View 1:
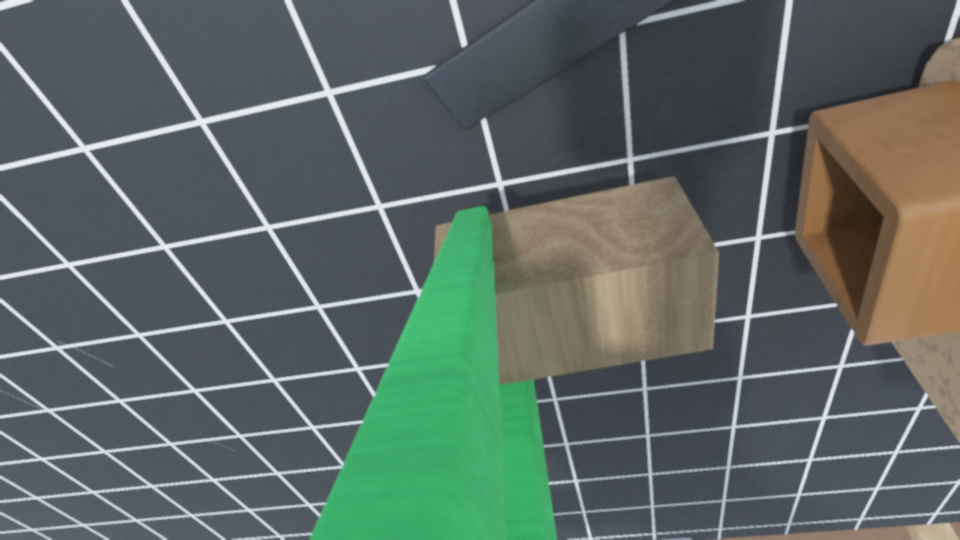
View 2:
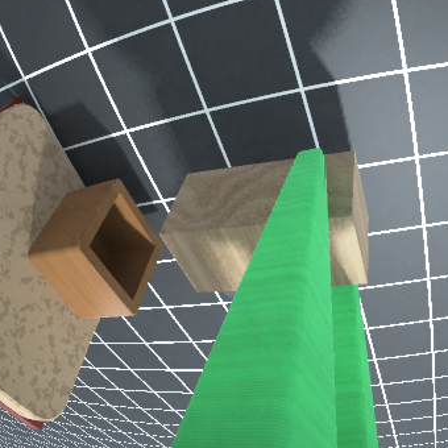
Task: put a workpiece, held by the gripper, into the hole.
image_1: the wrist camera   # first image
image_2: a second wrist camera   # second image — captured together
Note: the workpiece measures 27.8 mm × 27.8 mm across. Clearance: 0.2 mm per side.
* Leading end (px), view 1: [693, 261]
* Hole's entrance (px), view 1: [836, 227]
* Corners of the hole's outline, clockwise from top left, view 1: [816, 136], [884, 217], [857, 320], [802, 235]
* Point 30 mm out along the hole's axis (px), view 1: [689, 255]
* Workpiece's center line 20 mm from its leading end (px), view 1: [603, 278]
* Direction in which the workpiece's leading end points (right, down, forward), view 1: [0.97, -0.19, -0.12]
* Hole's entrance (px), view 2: [125, 246]
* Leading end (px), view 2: [191, 232]
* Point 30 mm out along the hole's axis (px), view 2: [195, 233]
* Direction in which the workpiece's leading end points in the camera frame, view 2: [-0.97, 0.11, 0.22]
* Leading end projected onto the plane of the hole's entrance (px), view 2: [122, 245]
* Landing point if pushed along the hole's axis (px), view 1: [837, 234]

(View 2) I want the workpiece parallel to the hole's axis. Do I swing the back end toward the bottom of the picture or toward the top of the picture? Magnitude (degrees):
5° up

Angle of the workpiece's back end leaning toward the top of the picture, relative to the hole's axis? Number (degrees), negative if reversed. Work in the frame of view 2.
-5

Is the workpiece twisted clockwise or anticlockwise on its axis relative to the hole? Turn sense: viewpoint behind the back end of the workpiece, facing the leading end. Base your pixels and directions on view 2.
Anticlockwise

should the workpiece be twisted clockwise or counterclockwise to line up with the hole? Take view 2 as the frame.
clockwise

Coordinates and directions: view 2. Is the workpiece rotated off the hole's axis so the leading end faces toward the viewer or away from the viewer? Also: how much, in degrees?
1° away

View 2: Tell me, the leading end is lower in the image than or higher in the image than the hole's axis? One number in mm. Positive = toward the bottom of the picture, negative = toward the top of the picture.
-0.4

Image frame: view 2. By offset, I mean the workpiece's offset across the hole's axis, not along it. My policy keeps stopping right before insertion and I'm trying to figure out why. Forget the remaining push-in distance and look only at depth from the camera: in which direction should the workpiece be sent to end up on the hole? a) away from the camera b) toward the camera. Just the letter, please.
a
